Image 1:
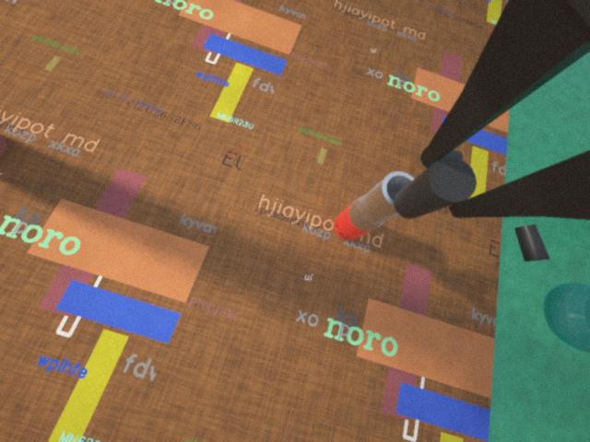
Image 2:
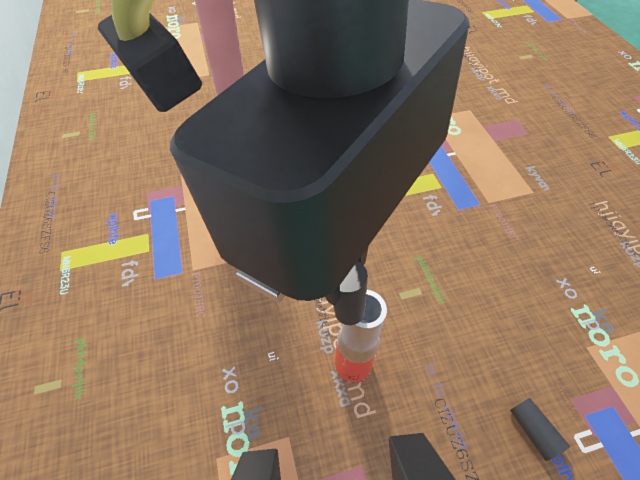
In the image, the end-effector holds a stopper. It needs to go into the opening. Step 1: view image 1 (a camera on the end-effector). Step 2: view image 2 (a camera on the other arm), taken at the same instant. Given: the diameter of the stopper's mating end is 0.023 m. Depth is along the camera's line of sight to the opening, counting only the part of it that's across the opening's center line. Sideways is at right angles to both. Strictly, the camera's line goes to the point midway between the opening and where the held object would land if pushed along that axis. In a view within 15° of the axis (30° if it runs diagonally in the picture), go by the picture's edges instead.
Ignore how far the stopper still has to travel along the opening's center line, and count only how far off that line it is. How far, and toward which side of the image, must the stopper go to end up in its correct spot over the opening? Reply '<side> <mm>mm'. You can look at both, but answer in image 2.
right 10.5mm
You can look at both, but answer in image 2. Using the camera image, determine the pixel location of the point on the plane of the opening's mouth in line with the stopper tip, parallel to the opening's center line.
(349, 316)
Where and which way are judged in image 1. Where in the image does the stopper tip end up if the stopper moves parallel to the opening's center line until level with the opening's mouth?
(402, 207)
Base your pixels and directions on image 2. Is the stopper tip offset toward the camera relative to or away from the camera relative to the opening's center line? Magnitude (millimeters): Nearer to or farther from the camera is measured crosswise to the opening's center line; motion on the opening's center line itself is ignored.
toward, 9.2 mm
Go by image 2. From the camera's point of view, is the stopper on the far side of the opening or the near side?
The near side
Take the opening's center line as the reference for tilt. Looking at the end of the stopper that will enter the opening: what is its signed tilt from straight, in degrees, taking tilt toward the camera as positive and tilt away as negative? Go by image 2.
3°
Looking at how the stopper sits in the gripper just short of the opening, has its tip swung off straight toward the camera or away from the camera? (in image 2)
Its tip has swung 3° toward the camera.
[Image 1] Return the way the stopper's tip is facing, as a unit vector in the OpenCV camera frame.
[-0.01, 0.20, 0.98]
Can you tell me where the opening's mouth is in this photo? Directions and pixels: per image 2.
(365, 308)
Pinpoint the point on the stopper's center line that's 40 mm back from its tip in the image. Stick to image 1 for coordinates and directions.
(445, 182)
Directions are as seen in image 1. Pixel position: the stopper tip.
(408, 204)
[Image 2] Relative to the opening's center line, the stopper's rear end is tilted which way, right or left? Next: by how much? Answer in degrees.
left, 6°
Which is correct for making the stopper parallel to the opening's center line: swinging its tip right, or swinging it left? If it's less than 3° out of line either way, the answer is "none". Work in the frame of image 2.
left
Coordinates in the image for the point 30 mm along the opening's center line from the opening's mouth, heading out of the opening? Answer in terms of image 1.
(428, 171)
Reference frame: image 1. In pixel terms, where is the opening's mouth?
(401, 190)
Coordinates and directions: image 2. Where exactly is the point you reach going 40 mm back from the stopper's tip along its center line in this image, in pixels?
(348, 279)
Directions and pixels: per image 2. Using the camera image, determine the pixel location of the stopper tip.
(349, 311)
